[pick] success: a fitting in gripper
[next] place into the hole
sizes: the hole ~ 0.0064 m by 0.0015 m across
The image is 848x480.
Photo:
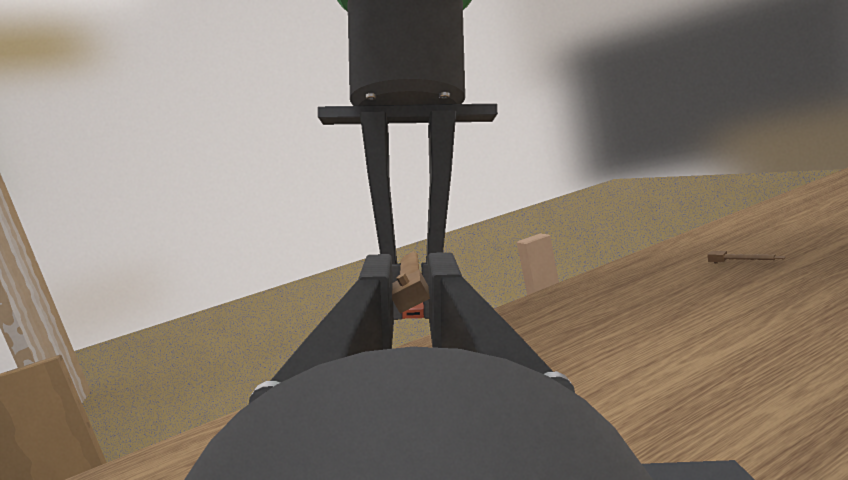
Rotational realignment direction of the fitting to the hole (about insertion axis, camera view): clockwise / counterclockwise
clockwise

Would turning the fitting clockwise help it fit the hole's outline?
Yes.

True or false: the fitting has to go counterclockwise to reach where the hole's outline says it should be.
False.

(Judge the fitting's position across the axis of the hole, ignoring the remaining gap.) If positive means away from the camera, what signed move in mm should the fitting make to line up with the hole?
+30 mm

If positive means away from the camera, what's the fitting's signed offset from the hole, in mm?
-30 mm

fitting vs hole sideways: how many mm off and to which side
1 mm, left

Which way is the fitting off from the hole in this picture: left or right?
left

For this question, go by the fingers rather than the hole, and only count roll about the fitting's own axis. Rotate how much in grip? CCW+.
-27°

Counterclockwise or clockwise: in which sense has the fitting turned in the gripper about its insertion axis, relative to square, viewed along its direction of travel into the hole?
Counterclockwise
